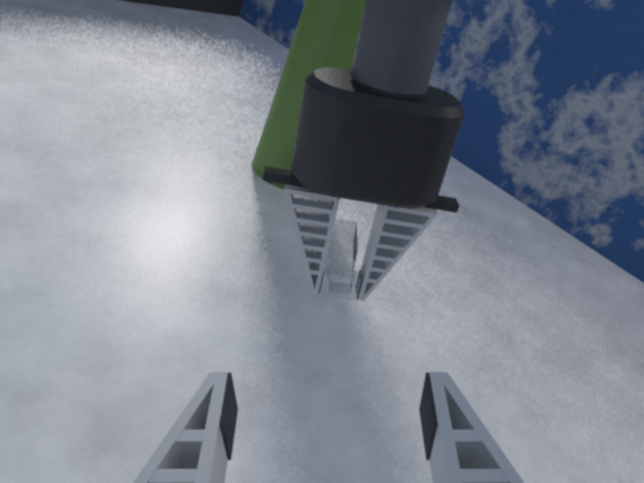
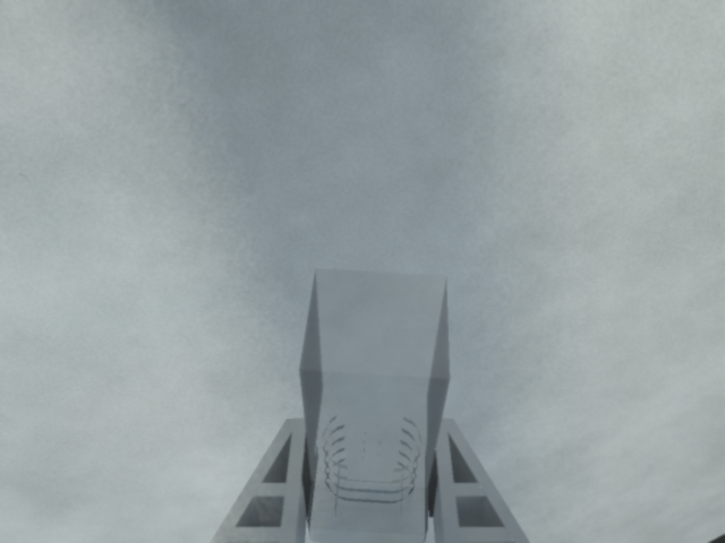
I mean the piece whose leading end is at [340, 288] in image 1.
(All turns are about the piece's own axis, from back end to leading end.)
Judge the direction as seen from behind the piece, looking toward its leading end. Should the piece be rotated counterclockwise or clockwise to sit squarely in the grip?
counterclockwise

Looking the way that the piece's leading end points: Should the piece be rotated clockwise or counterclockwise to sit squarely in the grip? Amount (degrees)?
counterclockwise, 3 deg

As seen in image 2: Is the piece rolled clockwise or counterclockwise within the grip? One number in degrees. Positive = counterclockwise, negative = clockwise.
-3

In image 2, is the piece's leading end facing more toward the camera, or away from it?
away
